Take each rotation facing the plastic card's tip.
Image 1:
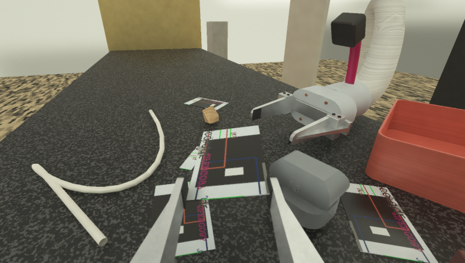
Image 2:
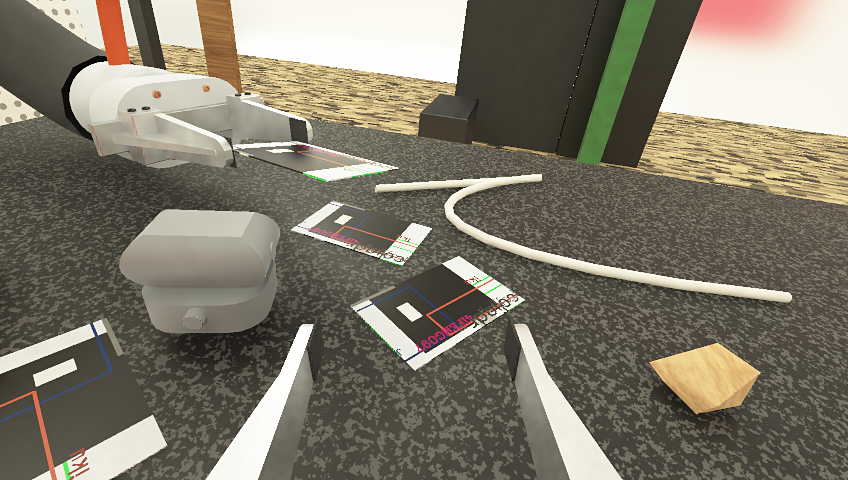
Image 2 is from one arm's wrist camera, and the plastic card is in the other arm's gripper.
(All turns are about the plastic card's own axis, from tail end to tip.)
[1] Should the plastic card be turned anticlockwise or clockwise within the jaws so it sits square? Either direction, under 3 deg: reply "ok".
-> Anticlockwise
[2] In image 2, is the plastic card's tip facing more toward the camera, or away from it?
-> Toward
